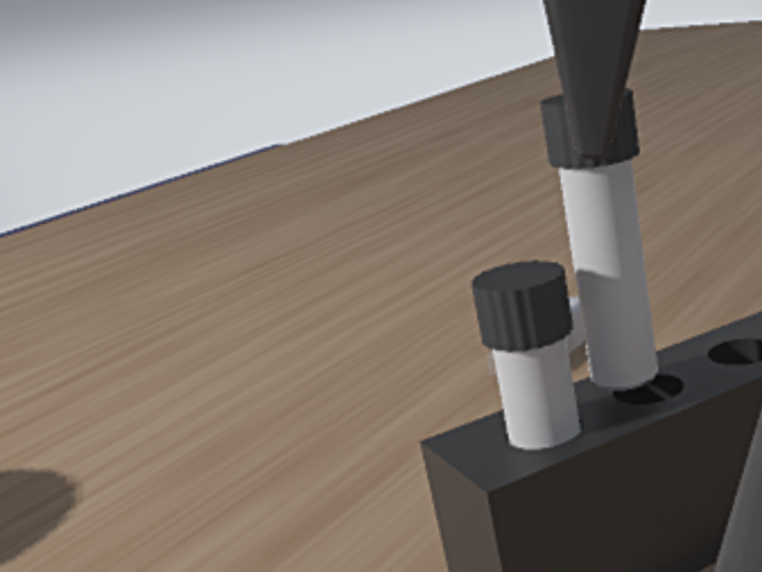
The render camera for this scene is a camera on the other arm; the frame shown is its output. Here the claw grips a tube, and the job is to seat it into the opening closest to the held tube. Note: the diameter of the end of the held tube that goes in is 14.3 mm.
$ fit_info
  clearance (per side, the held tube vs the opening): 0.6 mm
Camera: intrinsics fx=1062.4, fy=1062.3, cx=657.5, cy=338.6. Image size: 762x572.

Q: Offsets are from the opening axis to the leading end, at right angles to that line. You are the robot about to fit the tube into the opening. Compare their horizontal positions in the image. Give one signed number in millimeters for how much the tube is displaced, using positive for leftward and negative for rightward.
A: +5 mm
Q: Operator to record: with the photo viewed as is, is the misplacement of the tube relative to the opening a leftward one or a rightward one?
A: Leftward
